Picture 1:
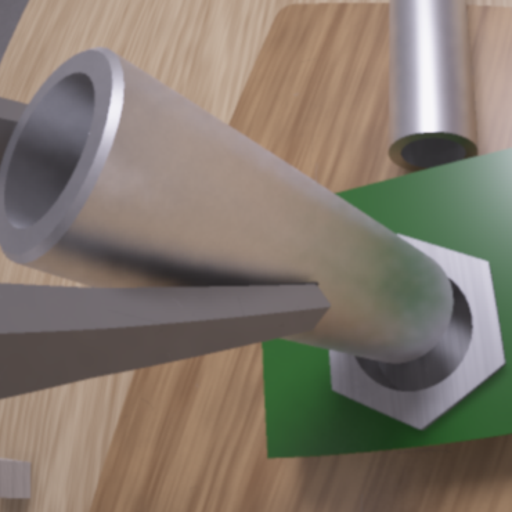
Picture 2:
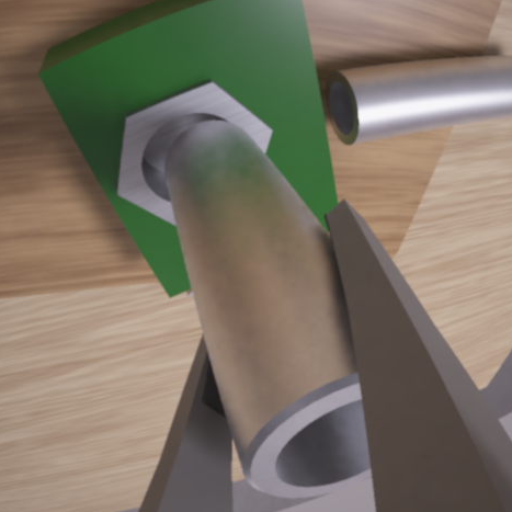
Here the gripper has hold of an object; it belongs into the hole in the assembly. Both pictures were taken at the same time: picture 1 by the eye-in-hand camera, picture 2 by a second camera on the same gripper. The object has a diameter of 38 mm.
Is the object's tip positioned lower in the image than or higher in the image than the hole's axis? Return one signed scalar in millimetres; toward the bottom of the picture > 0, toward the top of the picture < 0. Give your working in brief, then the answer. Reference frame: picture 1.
Tip at (398, 305), hole at (409, 328)
Gap along the axis ≈ 9.7 mm
Pushed straight in, it lands at (406, 311)
Its miss has a component of 16.7 px toward the top of the picture
Scale that way ≈ 2.86 px/mm
Offset = 16.7 / 2.86 = 5.8 mm
Answer: -5.8
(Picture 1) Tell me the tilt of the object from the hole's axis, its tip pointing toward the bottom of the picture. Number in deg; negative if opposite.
-1
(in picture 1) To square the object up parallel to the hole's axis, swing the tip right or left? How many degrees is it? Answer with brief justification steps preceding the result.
Tip at (398, 305)
50 mm back along its center line: (313, 269)
If it were straight, that would be at (341, 262)
The difference has a component of 29.5 px left
At about 3.69 px/mm, that's 29.5 / 3.69 = 8.0 mm
Its tail end leans asin(8.0 / 50) = 9° that way, so its tip points right
Answer: 9° left
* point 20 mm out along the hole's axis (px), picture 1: (392, 316)
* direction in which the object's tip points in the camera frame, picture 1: [0.55, 0.32, 0.77]
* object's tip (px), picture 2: (212, 166)
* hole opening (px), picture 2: (194, 161)
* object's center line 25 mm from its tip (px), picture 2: (225, 192)
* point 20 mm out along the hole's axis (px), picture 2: (204, 186)
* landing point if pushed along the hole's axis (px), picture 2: (207, 154)
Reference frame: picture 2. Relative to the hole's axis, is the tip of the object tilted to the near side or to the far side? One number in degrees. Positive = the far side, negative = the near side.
+9
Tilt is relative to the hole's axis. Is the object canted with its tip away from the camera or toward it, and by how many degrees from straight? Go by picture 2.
Tip away from the camera, 9°
